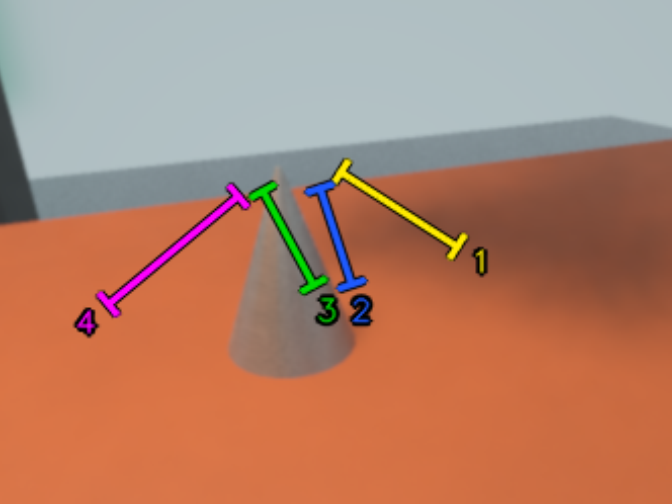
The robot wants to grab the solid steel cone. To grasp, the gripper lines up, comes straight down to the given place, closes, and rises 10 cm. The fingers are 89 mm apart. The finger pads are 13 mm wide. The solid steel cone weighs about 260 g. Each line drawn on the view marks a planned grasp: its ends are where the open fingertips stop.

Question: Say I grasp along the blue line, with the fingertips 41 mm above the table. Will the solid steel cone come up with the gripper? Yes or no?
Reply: No
